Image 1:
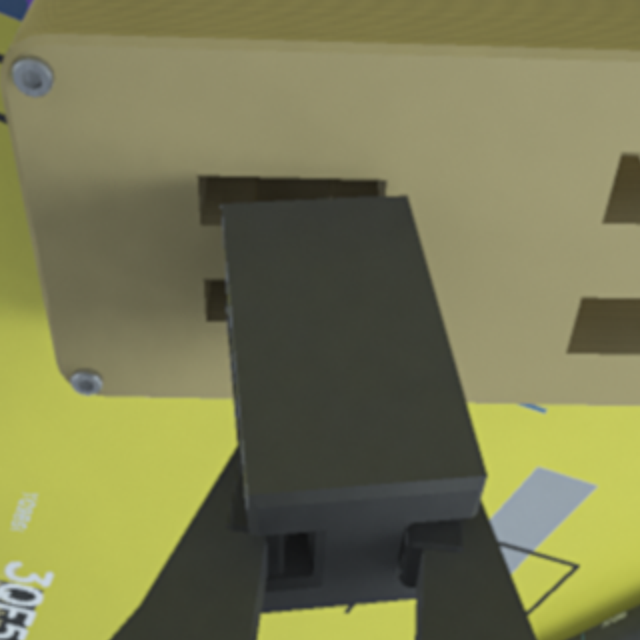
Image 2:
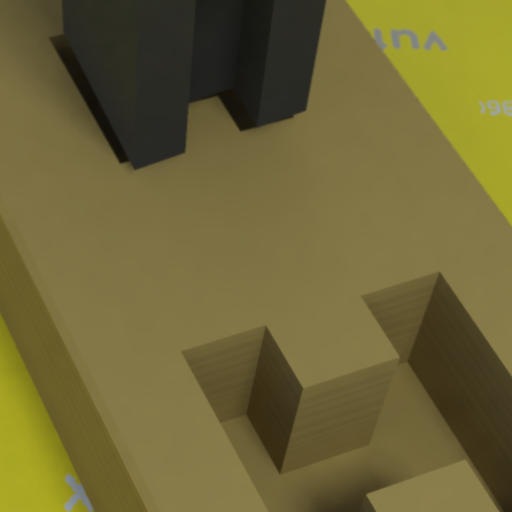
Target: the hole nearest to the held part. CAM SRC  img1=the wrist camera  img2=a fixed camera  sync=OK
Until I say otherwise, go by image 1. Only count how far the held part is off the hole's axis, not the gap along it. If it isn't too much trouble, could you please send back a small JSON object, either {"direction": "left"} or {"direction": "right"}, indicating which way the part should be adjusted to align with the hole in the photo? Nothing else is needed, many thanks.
{"direction": "left"}

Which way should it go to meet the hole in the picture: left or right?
Left

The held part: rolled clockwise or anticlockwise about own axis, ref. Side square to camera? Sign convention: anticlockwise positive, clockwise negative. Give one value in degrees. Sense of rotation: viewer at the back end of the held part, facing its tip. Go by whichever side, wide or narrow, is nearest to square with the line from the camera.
-9

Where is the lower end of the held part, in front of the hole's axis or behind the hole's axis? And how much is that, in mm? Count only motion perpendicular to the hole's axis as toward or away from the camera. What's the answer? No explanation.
In front, 0.4 mm

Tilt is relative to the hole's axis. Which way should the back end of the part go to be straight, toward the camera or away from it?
Toward the camera, by 6°.

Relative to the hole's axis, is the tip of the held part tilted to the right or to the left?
Left
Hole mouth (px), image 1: [291, 254]
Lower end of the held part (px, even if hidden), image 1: [311, 264]
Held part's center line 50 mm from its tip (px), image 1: [357, 529]
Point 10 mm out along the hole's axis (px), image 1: [290, 292]
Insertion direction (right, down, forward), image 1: [-0.01, -0.68, 0.73]
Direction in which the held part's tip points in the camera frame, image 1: [-0.12, -0.75, 0.65]
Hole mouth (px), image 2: [169, 76]
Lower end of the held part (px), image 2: [182, 75]
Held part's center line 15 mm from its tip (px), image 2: [186, 8]
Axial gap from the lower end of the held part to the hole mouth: 3.1 mm
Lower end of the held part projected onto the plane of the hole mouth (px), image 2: [181, 90]
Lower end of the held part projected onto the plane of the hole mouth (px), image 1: [311, 252]

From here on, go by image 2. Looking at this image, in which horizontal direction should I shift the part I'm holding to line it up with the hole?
To the left.

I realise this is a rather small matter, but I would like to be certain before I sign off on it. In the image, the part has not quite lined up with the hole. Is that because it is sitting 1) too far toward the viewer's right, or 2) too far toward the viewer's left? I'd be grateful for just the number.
1
